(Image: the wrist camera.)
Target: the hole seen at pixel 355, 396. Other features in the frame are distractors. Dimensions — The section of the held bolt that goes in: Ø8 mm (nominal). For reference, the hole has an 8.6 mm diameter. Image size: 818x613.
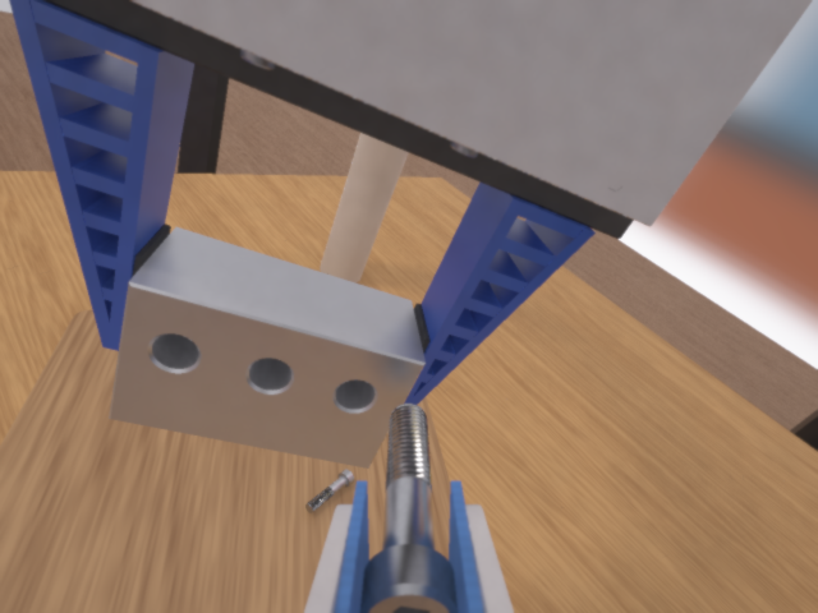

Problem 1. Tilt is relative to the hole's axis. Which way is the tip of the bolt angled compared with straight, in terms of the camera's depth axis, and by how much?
Away from the camera, 10°
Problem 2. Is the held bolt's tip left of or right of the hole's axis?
Right
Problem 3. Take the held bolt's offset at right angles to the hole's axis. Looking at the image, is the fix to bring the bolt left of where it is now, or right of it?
The fix is to bring it left.
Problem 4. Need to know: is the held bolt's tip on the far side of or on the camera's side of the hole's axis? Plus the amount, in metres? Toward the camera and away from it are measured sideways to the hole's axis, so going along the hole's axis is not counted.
Far side, 0.001 m
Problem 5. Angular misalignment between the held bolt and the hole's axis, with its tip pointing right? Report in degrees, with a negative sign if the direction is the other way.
6
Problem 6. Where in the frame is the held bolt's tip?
(408, 418)
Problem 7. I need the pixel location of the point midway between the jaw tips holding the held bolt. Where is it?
(408, 531)
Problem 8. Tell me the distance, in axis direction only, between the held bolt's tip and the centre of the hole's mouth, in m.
0.007 m
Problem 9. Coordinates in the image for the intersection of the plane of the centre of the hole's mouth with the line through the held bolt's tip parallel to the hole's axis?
(404, 395)
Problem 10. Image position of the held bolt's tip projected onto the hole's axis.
(355, 420)
